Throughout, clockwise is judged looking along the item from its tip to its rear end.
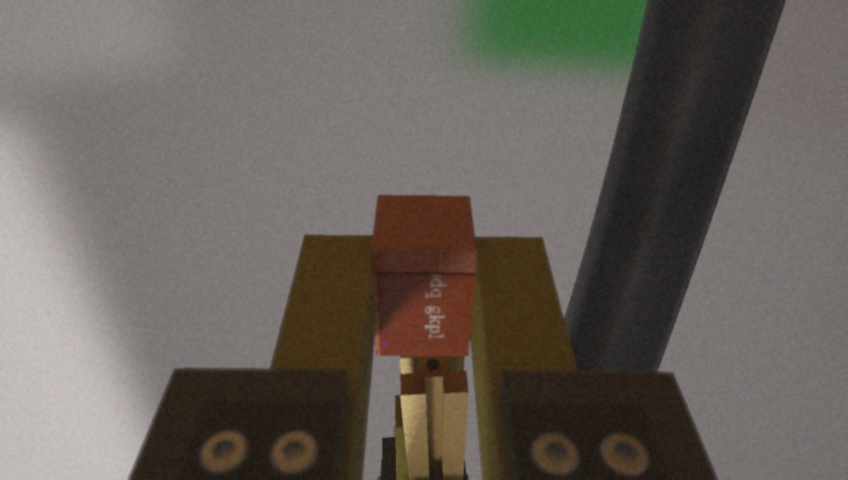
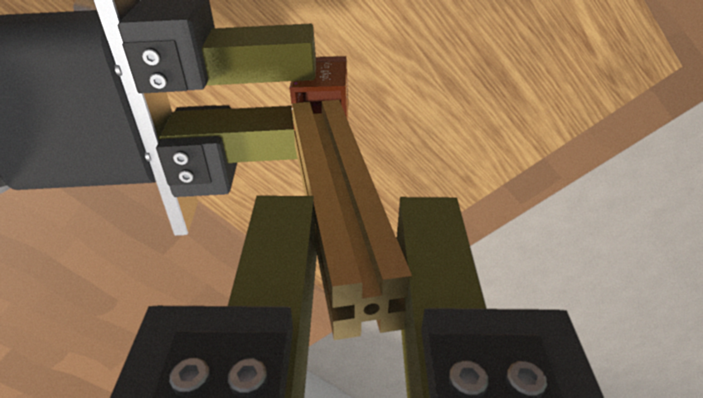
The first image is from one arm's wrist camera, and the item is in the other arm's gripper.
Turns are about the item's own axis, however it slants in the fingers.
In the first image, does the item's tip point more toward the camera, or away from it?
toward
